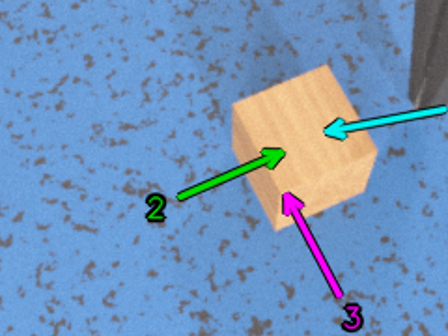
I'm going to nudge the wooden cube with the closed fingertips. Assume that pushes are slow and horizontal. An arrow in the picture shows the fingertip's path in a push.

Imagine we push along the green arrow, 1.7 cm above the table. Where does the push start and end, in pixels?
From [180, 196] to [280, 153]

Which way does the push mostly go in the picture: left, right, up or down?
right

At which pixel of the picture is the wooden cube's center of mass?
[300, 149]

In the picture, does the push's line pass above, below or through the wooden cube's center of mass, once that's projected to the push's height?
Through it

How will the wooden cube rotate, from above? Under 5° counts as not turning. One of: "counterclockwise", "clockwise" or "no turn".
no turn
